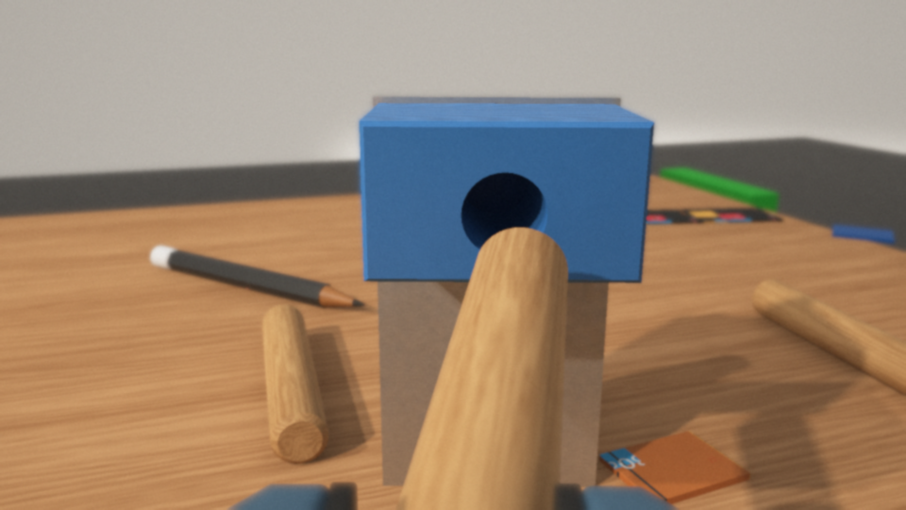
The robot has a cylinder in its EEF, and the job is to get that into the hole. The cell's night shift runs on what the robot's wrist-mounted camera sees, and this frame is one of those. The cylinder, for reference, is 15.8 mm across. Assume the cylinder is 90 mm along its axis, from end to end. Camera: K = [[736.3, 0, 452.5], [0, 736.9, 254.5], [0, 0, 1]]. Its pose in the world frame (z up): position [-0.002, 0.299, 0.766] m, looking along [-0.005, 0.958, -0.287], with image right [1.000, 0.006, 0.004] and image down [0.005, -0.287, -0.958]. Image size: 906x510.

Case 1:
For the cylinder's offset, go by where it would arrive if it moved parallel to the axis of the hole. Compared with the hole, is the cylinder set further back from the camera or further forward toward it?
Further back
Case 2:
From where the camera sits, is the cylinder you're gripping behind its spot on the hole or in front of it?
Behind
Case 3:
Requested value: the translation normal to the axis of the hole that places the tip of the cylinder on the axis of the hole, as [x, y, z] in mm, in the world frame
[-2.6, 0.0, 6.4]
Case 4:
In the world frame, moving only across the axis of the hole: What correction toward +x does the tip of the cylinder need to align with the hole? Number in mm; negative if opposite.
-3
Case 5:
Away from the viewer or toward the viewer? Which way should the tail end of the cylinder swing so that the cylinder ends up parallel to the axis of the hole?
toward
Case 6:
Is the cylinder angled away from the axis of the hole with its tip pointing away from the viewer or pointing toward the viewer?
toward
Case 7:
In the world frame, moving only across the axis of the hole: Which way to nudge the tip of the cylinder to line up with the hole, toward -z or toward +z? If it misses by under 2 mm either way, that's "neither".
+z
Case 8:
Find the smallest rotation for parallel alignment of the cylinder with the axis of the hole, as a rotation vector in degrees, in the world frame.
[-7, 0, 9]
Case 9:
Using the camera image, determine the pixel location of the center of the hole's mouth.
(504, 215)
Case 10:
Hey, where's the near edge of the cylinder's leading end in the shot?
(513, 234)
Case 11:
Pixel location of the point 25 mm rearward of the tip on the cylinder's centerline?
(509, 338)
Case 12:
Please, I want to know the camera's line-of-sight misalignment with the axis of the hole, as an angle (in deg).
14
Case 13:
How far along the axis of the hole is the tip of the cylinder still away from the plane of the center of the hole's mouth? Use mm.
Can't tell exactly from nearly end-on: probably 4 to 19 mm. A side view would settle it.
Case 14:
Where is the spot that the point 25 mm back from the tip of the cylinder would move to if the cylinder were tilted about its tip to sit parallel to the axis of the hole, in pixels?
(537, 319)
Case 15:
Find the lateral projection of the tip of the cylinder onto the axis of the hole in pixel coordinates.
(508, 230)
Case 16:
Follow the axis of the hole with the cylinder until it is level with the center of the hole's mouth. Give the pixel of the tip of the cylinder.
(517, 248)
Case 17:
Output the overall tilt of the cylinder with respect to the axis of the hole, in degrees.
11
